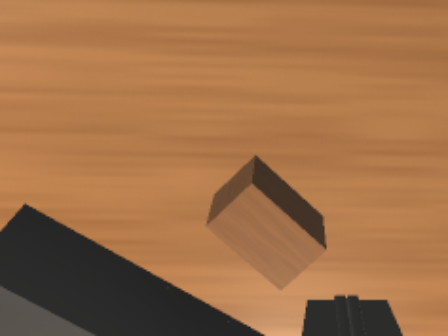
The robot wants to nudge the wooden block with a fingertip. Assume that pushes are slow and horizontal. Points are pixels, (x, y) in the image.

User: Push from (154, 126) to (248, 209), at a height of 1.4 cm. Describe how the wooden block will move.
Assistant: It slides along with almost no turn.
